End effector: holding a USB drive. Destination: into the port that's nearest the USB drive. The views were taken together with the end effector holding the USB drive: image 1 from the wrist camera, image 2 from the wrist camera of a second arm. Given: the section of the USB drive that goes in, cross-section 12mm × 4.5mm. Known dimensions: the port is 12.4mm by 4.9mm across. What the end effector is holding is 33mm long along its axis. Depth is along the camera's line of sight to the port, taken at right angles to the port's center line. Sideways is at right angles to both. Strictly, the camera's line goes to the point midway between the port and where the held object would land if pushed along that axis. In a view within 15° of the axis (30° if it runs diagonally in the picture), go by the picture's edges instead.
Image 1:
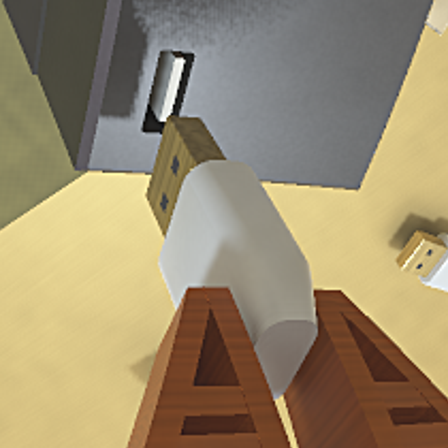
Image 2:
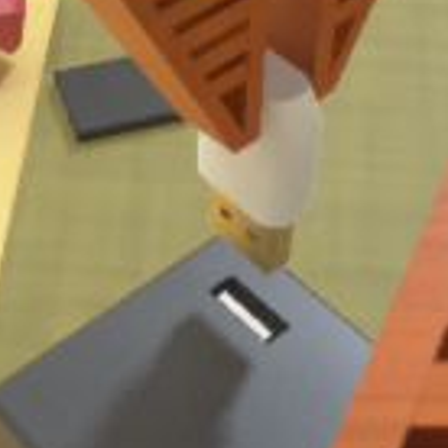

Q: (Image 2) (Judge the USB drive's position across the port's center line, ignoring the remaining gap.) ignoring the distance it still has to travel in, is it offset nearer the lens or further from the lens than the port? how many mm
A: further from the lens, 4 mm

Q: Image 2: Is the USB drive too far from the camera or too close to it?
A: Too far from the camera, by 4 mm.

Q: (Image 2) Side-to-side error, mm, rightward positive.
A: -1 mm

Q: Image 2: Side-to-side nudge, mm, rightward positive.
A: 1 mm

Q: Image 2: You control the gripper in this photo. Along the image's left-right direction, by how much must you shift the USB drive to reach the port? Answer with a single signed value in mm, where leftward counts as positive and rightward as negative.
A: -1 mm
